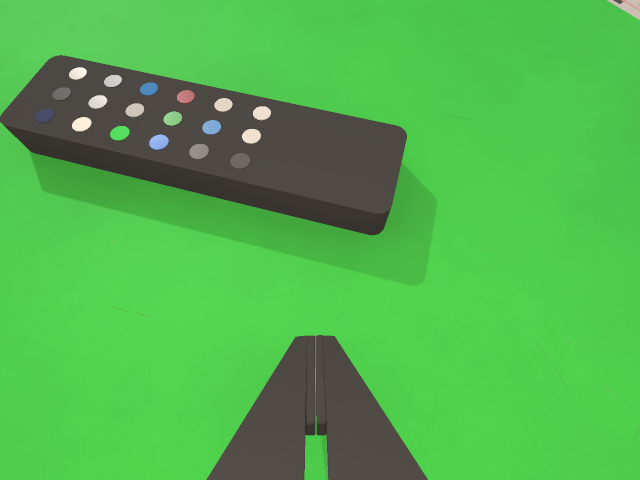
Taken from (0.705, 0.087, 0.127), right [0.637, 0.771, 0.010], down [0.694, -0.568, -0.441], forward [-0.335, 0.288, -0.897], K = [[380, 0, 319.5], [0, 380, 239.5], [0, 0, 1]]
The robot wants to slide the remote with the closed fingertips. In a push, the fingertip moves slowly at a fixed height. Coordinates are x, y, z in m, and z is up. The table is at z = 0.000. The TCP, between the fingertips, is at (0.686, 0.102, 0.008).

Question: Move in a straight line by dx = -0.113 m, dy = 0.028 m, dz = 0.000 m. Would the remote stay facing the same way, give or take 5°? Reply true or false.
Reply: false

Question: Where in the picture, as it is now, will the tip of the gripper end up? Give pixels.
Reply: (199, 92)

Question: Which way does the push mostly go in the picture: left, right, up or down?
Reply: up

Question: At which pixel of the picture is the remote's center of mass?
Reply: (207, 139)

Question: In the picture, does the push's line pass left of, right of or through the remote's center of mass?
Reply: Right of it

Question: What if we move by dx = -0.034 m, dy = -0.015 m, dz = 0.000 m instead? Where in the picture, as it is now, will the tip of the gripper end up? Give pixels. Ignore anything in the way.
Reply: (215, 288)
